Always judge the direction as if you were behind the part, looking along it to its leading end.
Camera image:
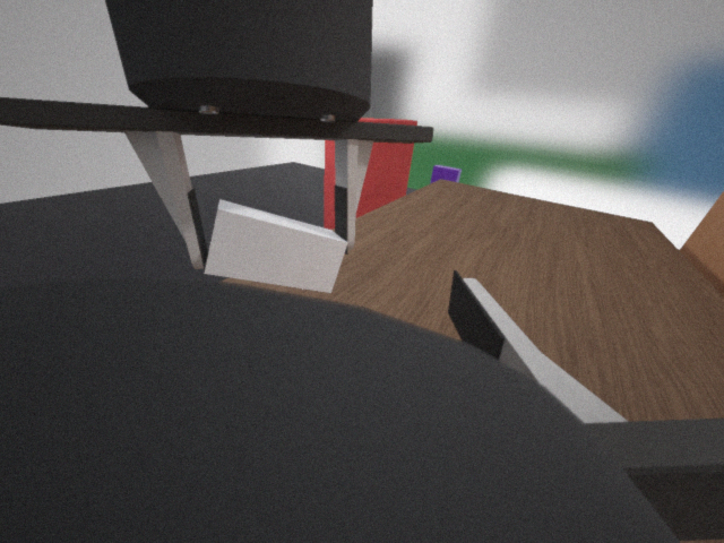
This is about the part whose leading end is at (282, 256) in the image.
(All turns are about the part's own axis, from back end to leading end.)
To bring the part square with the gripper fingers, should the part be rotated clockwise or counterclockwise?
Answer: Clockwise
